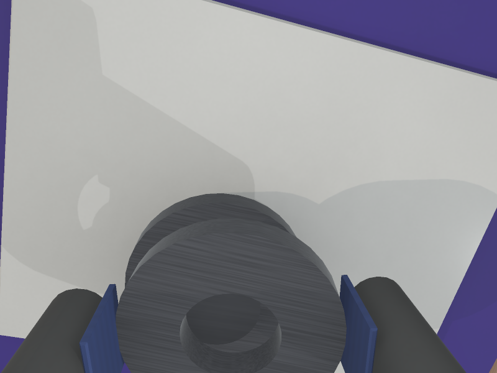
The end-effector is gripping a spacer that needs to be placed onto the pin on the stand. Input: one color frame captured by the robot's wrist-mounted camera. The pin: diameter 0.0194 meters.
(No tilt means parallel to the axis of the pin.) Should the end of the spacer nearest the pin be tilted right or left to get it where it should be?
left
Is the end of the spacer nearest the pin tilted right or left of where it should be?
right
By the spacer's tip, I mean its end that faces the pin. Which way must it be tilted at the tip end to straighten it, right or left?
left
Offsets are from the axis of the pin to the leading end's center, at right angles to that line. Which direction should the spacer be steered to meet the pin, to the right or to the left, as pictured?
It should be steered to the left.
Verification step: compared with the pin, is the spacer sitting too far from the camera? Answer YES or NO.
NO
